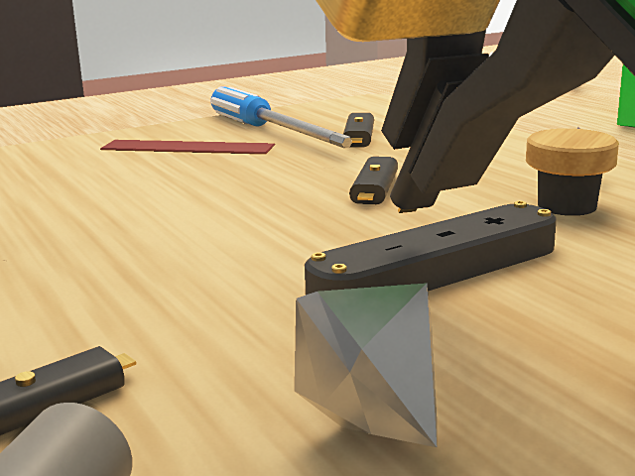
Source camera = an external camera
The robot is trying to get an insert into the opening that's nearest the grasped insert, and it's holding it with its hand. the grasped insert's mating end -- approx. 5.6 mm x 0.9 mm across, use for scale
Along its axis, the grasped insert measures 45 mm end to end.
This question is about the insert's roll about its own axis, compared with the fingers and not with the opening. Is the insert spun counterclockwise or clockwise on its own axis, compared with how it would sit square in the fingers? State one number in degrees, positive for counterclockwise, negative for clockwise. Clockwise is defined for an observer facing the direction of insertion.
-5
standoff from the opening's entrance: 10 mm
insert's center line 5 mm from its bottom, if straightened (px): [406, 194]
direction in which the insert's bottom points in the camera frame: [-0.23, 0.65, 0.72]

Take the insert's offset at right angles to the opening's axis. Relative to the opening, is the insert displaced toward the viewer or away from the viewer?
Away from the viewer

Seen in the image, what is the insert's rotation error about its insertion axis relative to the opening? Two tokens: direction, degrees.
clockwise 10

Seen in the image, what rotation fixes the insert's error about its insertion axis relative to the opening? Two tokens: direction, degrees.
anticlockwise 10
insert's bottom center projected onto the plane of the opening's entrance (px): [406, 244]
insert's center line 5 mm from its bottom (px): [412, 199]
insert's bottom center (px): [406, 211]
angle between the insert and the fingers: 0°

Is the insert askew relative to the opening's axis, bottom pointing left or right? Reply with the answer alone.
left

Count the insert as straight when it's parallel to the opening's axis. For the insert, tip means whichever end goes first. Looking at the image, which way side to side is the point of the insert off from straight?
Left

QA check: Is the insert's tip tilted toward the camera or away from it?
The tip is tilted 26° away from the camera.

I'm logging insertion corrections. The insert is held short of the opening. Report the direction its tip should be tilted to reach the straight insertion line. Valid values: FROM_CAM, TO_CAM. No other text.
TO_CAM
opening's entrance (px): [393, 247]
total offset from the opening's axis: 4 mm
